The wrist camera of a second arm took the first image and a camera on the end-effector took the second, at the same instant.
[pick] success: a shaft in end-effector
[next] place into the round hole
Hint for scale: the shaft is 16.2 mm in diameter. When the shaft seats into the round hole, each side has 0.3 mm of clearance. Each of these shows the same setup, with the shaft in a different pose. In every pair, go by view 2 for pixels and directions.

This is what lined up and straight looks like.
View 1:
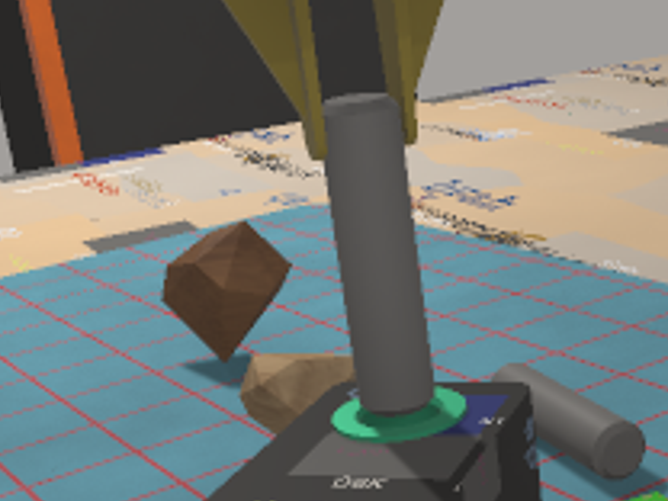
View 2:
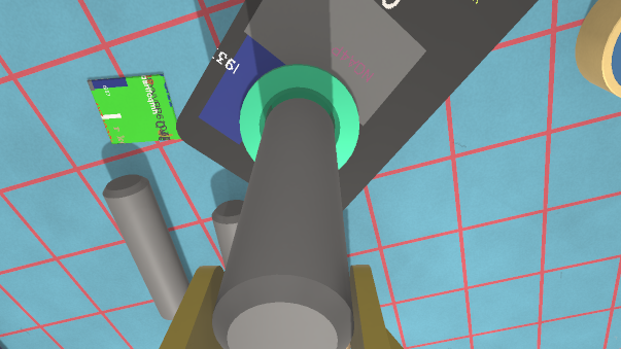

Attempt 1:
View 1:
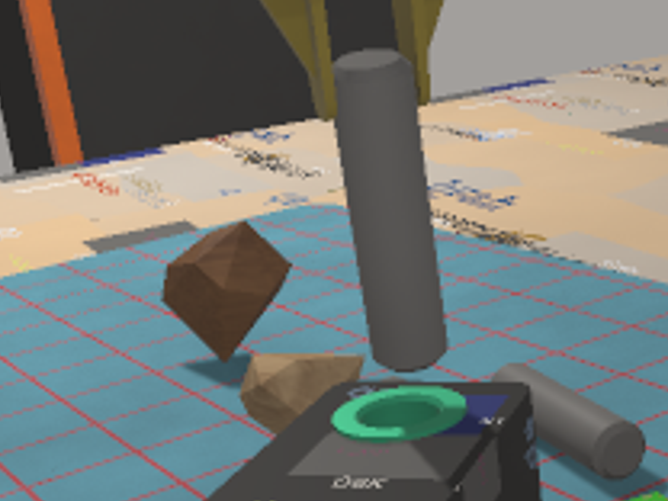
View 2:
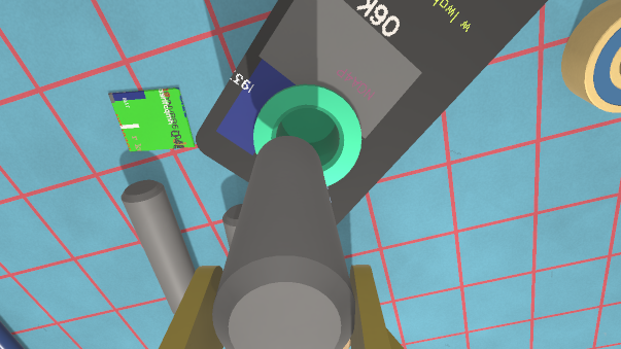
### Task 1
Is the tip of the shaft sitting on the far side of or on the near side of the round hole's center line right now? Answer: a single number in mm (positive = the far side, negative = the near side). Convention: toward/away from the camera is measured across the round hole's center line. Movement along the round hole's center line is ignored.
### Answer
3.1
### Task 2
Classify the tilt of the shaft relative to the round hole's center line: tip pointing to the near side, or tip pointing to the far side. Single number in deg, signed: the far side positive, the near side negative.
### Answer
10
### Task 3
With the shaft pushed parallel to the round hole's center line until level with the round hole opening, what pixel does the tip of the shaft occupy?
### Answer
(290, 151)

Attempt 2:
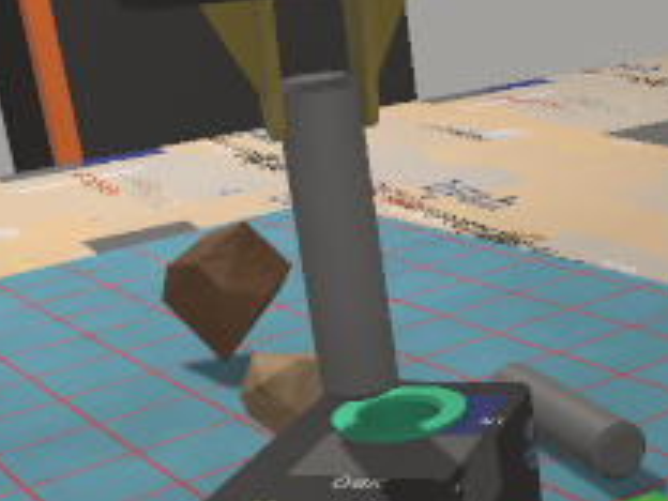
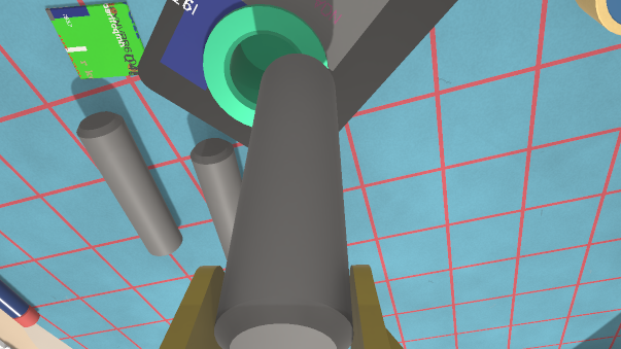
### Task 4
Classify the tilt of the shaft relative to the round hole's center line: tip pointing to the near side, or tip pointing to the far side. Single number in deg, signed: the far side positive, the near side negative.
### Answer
0
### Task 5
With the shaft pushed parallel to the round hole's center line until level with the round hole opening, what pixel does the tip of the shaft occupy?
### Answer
(298, 74)

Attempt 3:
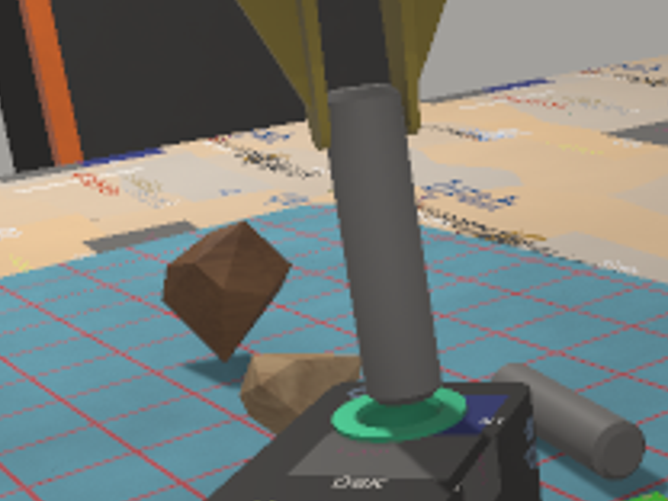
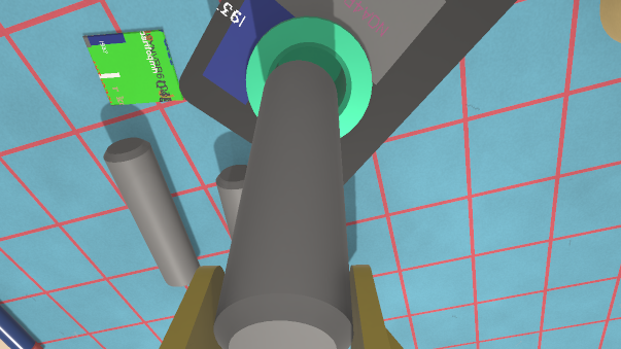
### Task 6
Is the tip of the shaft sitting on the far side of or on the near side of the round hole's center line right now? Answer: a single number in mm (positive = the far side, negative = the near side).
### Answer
0.6
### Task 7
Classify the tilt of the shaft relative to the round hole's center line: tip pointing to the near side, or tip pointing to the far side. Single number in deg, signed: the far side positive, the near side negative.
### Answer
-5
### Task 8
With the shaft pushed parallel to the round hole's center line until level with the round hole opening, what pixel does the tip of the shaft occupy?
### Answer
(300, 90)

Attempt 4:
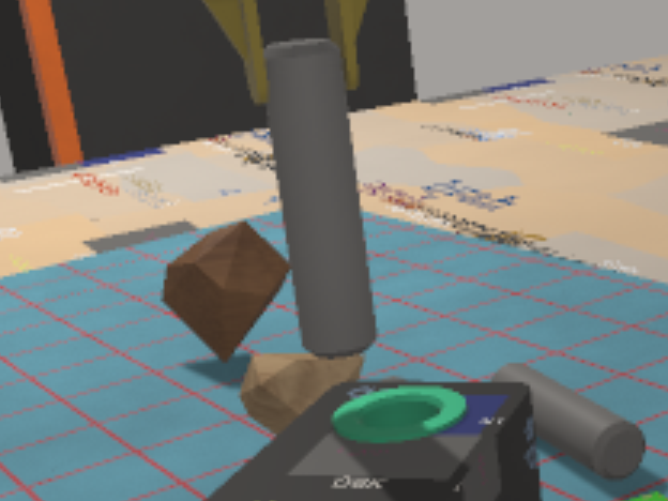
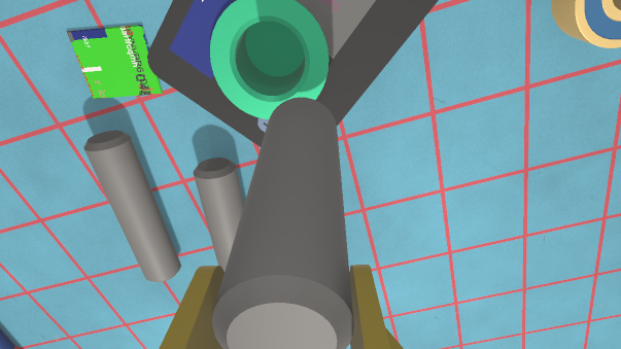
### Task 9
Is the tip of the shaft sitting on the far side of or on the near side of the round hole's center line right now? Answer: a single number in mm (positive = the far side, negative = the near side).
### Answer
10.3
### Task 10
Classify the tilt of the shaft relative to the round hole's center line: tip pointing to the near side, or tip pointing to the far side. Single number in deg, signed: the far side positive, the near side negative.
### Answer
0
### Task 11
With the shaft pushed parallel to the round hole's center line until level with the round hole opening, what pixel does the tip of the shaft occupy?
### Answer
(303, 113)

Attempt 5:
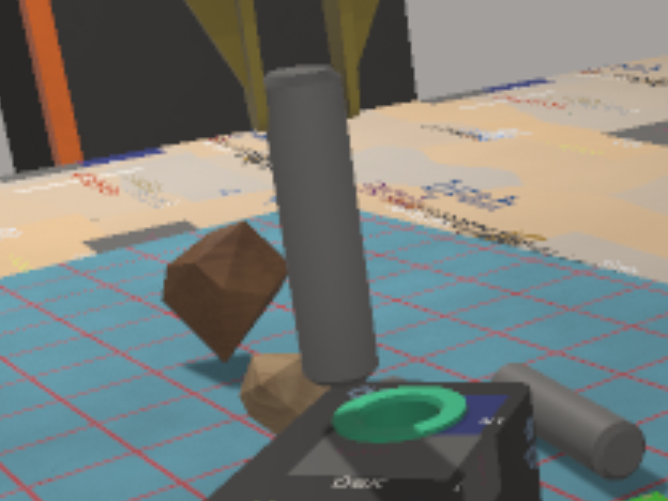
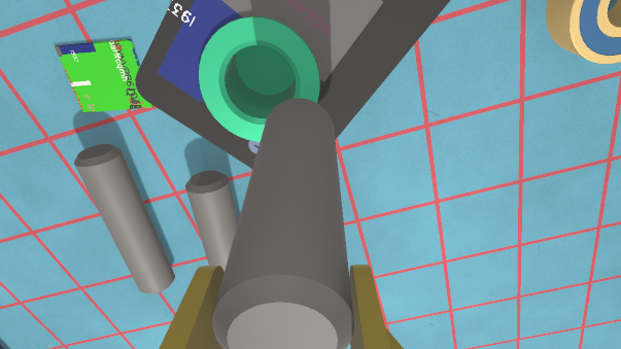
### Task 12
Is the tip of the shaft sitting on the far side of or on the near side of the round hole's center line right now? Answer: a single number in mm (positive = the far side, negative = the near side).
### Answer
6.0
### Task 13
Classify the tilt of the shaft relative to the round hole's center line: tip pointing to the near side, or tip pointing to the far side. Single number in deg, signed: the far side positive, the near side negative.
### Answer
1
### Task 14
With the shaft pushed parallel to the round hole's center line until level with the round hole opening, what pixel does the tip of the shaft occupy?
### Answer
(300, 119)
